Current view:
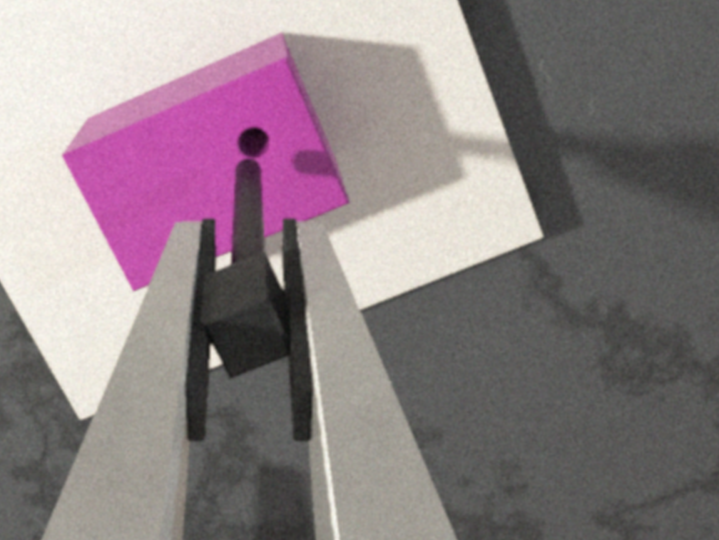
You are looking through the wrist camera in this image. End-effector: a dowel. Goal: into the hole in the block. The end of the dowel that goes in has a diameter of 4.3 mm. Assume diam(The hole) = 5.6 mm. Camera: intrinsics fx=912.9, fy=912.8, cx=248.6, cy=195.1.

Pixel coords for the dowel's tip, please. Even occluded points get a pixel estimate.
(248, 171)

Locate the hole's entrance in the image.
(254, 143)

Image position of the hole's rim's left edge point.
(238, 143)

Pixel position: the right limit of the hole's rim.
(270, 142)

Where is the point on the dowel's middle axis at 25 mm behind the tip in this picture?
(248, 223)

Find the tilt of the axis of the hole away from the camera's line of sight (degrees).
15

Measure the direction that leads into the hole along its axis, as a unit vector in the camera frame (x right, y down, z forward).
[0.00, -0.32, 0.95]

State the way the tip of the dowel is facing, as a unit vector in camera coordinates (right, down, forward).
[0.00, -0.32, 0.95]

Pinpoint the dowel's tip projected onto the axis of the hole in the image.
(254, 159)

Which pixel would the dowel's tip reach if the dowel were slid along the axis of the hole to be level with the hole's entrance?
(248, 154)

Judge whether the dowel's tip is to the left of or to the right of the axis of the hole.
left

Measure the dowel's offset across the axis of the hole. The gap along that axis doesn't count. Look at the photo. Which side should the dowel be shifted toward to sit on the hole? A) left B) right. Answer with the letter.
B

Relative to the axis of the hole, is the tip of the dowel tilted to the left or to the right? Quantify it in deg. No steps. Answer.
0 degrees

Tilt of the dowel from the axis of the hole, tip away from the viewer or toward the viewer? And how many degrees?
0 degrees

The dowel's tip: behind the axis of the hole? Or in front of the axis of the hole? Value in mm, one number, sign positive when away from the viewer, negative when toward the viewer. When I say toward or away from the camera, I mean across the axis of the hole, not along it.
2

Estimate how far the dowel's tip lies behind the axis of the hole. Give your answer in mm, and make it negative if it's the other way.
2
